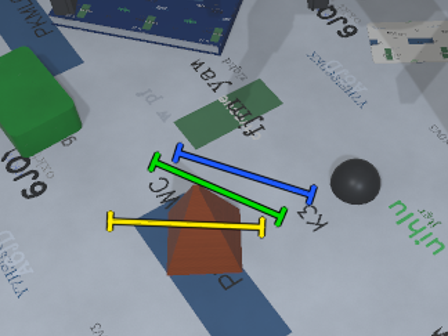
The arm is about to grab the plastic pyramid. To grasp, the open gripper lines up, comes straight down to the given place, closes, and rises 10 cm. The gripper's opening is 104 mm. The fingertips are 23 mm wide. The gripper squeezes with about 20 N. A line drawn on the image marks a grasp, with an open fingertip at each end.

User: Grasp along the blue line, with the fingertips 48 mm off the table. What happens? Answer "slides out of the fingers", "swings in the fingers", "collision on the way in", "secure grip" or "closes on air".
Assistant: closes on air
